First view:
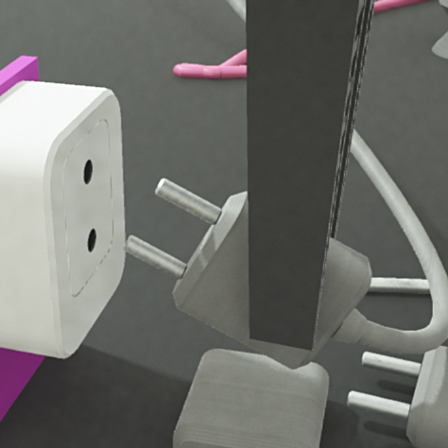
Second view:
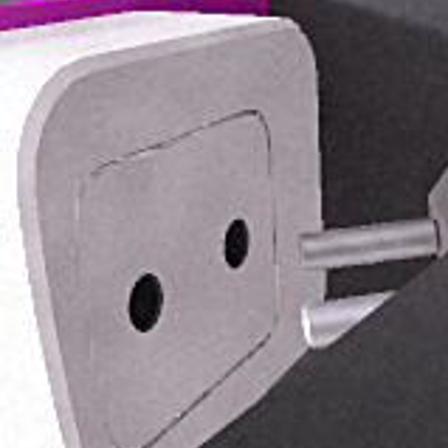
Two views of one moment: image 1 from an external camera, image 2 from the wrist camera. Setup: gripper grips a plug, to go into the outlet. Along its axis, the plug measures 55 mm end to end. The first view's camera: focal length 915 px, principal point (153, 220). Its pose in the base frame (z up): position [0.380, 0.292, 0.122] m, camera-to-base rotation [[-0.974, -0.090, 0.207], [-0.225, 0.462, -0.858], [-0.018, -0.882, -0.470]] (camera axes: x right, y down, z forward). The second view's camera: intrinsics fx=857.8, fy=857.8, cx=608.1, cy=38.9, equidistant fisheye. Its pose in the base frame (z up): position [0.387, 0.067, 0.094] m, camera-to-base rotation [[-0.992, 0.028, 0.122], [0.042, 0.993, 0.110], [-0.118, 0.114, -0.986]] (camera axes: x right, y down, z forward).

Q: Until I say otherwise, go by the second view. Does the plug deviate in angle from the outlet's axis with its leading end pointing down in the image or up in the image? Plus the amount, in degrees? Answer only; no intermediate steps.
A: 17 deg down

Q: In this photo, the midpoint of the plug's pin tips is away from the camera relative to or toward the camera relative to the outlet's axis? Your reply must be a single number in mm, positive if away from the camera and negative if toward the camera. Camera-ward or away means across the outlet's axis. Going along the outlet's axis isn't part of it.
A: 0

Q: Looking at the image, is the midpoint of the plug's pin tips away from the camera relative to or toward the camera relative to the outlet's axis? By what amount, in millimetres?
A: 0 mm

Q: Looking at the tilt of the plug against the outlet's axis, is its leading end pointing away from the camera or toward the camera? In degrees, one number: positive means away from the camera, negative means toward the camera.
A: -23

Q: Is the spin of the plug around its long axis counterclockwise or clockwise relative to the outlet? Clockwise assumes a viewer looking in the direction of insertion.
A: counterclockwise

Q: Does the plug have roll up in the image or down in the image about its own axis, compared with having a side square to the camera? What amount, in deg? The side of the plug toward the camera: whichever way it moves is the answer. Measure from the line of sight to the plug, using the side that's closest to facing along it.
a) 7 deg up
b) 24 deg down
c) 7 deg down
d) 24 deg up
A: b
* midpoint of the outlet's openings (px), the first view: (90, 206)
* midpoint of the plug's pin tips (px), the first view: (142, 214)
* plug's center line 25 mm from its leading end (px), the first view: (231, 262)
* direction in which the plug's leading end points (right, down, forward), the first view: [-0.88, -0.47, -0.05]
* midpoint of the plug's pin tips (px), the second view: (302, 286)
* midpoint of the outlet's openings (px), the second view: (194, 271)
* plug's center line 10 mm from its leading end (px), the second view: (394, 273)
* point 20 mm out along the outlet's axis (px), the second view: (357, 299)
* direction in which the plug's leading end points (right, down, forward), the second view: [-0.94, 0.10, -0.34]
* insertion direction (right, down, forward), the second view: [-0.99, -0.05, 0.11]
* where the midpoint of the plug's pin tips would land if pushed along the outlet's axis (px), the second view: (196, 267)
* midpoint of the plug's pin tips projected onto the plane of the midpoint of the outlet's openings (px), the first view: (90, 207)

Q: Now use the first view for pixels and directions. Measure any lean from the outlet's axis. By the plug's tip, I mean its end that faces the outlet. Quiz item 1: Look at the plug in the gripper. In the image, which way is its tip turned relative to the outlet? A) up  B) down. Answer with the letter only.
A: A

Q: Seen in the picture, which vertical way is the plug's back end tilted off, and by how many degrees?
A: Down, 21°
